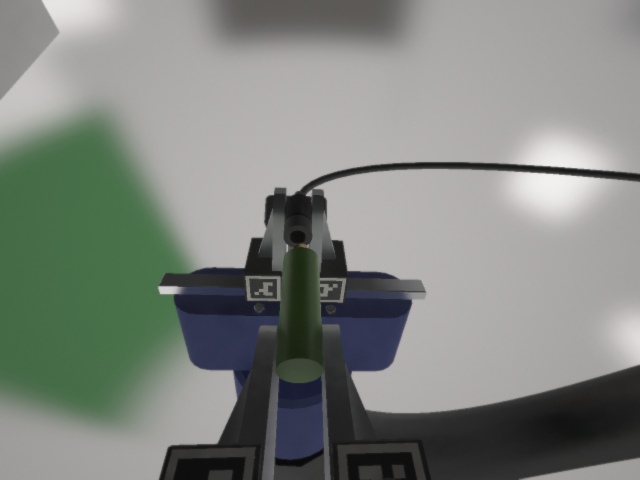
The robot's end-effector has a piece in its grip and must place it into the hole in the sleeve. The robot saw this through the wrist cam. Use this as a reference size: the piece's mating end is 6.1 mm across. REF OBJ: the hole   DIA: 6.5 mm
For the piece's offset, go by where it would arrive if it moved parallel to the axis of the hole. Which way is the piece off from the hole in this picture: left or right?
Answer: right
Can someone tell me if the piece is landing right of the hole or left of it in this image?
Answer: It's landing right of it.
